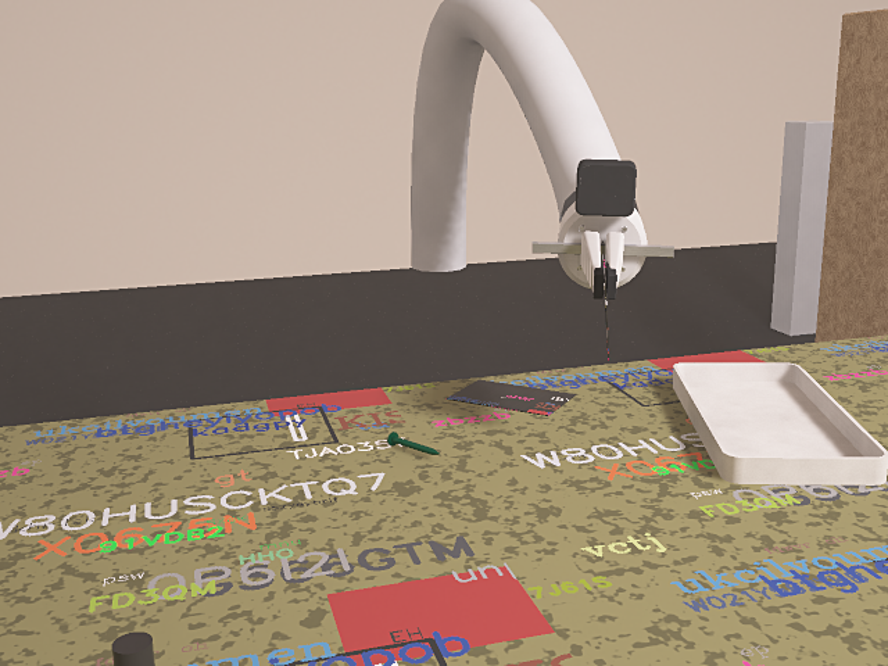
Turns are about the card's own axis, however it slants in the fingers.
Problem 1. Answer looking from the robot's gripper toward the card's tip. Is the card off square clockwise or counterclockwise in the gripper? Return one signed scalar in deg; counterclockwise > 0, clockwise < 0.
-5
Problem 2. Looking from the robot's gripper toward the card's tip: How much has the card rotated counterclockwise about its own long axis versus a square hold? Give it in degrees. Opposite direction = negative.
-5
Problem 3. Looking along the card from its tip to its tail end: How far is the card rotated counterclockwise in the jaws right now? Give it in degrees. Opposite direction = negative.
5
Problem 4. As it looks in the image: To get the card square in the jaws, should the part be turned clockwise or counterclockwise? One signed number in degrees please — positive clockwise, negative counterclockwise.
5
